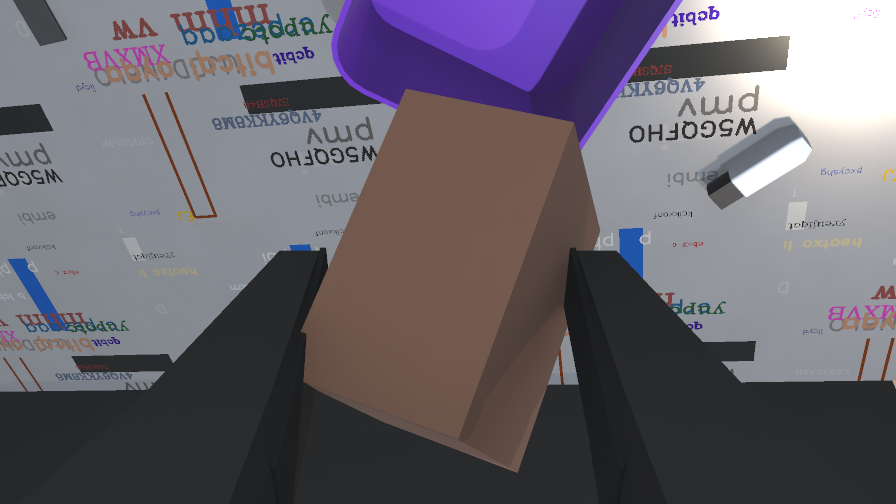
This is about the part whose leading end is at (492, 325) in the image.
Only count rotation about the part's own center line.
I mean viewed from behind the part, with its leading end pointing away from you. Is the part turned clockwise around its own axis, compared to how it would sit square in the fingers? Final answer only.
yes
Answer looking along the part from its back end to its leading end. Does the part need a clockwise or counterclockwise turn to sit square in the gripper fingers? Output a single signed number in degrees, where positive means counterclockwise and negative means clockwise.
+22
